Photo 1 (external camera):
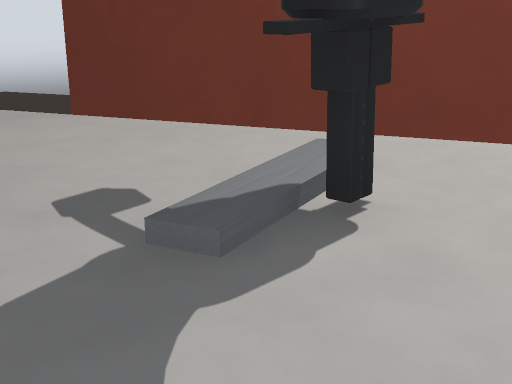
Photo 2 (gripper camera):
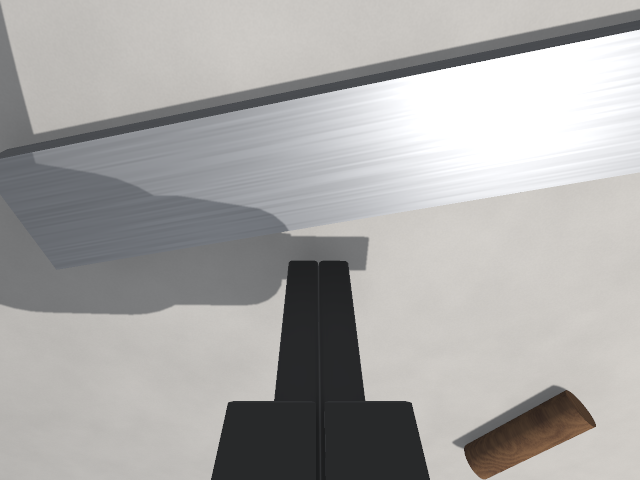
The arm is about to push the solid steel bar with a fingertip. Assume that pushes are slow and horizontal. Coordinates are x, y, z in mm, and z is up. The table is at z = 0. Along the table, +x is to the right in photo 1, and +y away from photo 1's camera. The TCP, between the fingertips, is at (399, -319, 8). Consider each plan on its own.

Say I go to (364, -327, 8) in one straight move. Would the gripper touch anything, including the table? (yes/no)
yes

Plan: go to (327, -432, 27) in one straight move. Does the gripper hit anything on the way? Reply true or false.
false

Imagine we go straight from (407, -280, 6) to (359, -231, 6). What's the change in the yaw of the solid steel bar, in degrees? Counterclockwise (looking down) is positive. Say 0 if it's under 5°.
28

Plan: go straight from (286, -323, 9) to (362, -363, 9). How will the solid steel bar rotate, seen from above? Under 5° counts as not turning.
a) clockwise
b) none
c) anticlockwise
c

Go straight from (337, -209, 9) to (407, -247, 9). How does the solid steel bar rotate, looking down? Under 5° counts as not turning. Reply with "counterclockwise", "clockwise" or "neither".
clockwise

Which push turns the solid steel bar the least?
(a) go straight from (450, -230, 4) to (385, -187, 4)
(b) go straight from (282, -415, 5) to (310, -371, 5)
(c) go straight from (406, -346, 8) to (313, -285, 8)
(b)

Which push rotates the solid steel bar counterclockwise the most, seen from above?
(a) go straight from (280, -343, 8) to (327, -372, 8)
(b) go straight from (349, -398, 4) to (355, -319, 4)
(a)

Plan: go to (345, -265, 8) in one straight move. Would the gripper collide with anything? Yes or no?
Yes
